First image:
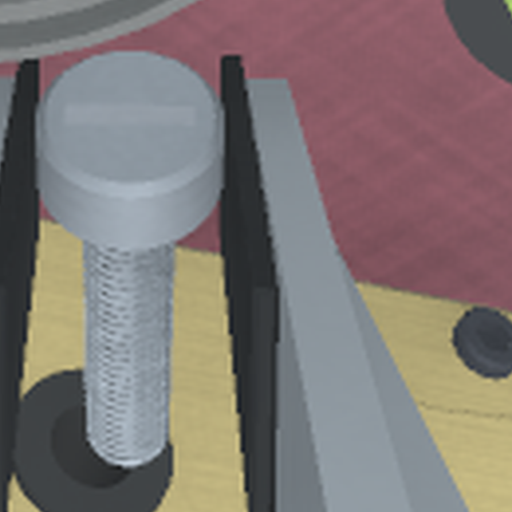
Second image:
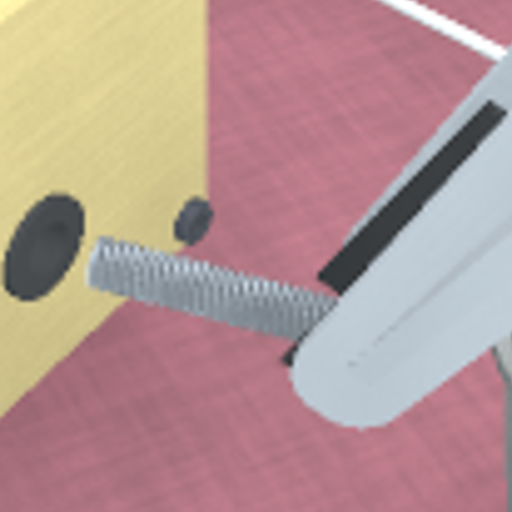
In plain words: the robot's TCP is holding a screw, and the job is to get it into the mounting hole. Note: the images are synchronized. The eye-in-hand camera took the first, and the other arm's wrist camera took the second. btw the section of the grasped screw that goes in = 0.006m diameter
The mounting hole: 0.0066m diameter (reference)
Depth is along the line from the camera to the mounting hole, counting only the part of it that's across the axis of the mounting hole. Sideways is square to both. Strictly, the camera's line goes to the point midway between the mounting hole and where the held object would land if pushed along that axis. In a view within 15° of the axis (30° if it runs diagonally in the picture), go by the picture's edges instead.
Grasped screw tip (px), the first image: [127, 430]
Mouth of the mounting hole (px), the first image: [93, 445]
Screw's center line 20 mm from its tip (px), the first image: [129, 256]
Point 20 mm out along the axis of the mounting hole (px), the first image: [180, 294]
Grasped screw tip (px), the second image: [96, 261]
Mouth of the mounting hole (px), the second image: [48, 249]
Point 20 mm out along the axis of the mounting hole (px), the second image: [193, 330]
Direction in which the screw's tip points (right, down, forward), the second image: [-0.93, -0.27, 0.24]
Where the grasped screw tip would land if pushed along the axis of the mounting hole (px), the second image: [44, 233]
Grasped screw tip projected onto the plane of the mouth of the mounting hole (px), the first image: [97, 481]

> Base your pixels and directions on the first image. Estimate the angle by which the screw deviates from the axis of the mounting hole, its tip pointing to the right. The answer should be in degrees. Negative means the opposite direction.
16

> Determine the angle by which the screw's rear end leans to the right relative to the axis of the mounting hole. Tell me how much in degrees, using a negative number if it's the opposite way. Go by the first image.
-16

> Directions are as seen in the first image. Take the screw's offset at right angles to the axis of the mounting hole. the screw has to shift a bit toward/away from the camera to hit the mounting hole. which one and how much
away, 2.3 mm

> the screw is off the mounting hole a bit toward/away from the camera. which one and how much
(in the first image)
toward, 2.3 mm

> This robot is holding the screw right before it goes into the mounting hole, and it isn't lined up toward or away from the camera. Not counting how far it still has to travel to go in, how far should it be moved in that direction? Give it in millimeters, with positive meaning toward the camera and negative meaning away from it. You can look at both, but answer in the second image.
-2.5 mm

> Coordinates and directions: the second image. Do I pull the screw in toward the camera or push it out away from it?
Push it out away from the camera, 2.5 mm.
